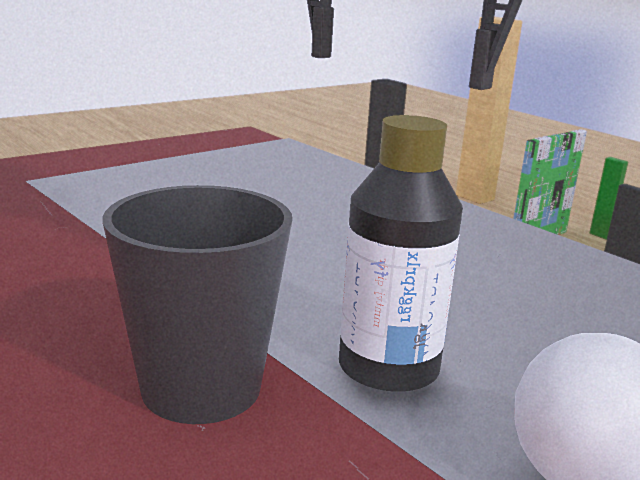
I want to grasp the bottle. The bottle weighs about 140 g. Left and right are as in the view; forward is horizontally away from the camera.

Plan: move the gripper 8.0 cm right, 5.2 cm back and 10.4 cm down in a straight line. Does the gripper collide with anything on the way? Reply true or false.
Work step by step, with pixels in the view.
Path of the gripper's tip: [393, 71] to [583, 372]
Height above the table: 14.6 cm to 4.1 cm
After 4.3 cm, a finger hits the bottle at [384, 122].
Answer: true
